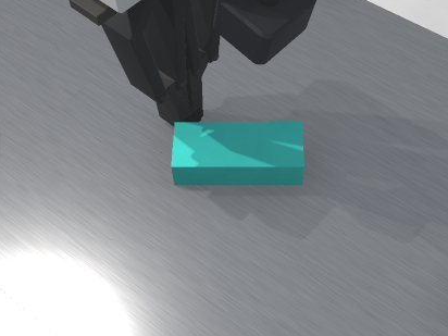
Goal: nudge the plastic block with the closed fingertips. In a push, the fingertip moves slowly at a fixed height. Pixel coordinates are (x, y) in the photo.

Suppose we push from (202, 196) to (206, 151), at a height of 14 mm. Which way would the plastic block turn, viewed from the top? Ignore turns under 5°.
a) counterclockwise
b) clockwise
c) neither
b
